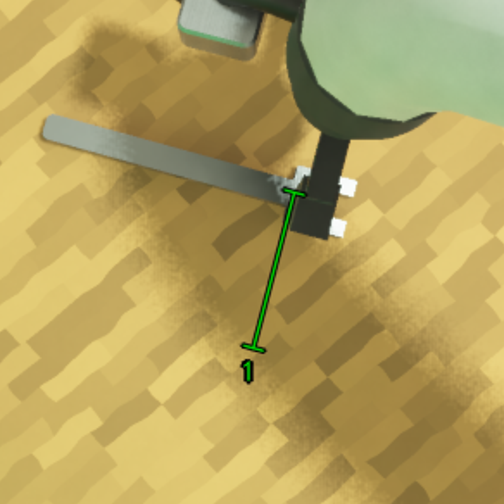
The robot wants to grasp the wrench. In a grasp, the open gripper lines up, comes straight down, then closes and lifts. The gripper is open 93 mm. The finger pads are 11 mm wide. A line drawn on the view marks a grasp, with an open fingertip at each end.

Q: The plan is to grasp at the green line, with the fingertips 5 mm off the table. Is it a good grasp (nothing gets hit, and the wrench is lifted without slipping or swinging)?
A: No.
